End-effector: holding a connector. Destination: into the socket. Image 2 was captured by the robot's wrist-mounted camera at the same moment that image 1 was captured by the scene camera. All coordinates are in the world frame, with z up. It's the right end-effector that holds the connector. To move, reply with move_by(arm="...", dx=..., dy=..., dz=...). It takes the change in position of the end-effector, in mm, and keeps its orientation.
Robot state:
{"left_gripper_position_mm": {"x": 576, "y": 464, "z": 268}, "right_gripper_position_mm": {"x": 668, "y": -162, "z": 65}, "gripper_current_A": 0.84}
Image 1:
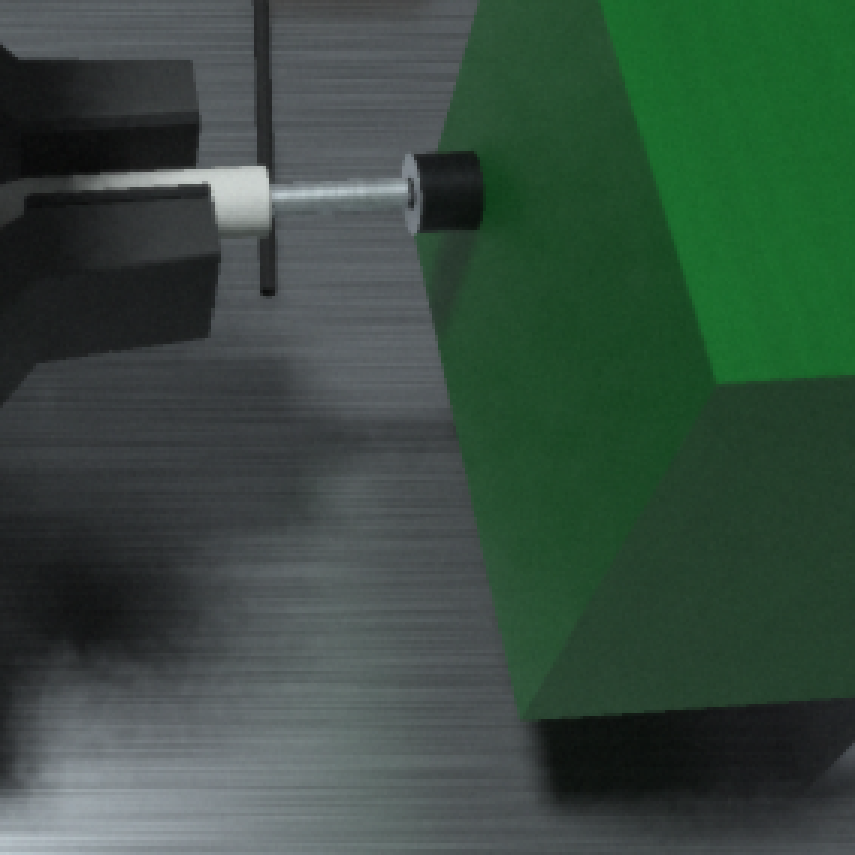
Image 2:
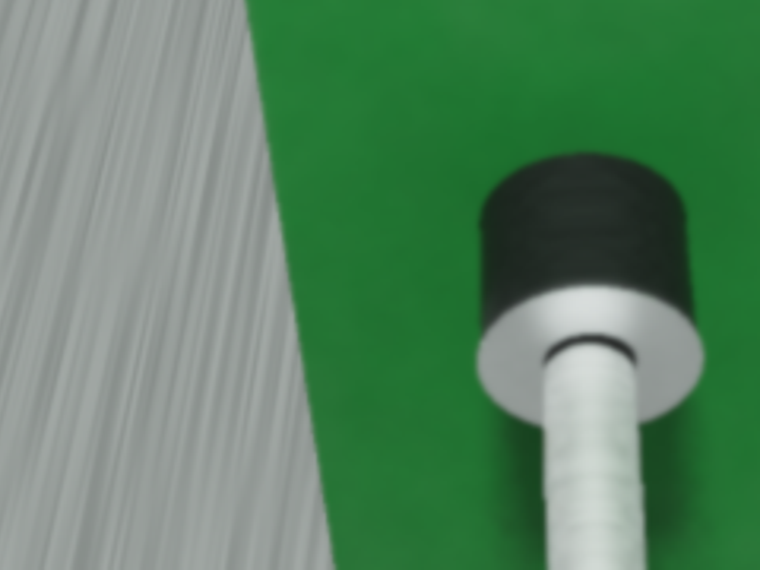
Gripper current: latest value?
0.84 A
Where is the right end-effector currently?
{"x": 668, "y": -162, "z": 65}
